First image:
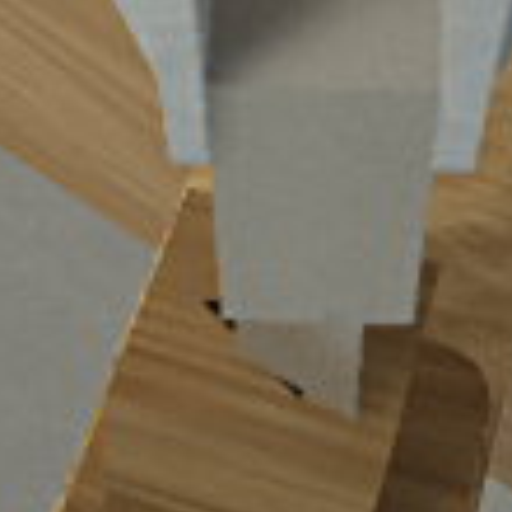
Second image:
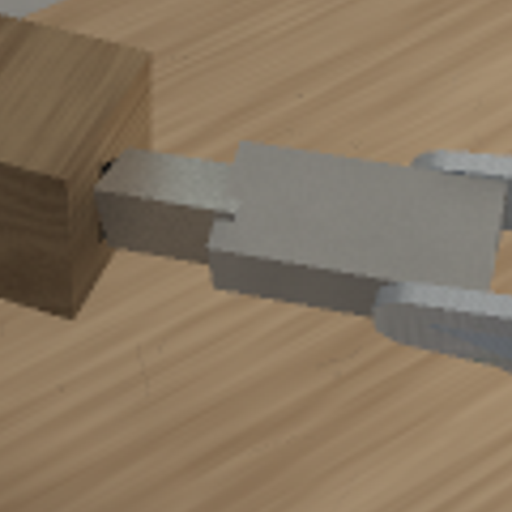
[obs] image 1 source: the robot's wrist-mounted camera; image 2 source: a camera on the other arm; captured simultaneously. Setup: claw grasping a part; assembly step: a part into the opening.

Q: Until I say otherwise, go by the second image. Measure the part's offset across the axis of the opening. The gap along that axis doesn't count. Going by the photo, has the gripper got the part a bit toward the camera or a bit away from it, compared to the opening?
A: A bit toward the camera, 5.8 mm.
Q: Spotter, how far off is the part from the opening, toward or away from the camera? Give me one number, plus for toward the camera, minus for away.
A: +5.8 mm
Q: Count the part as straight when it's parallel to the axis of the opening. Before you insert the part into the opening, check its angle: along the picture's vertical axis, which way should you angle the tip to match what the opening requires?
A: Up
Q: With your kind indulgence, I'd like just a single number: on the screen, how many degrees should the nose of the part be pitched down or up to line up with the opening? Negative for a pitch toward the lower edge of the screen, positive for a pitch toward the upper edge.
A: +6°
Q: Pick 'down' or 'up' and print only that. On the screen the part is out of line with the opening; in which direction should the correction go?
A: up
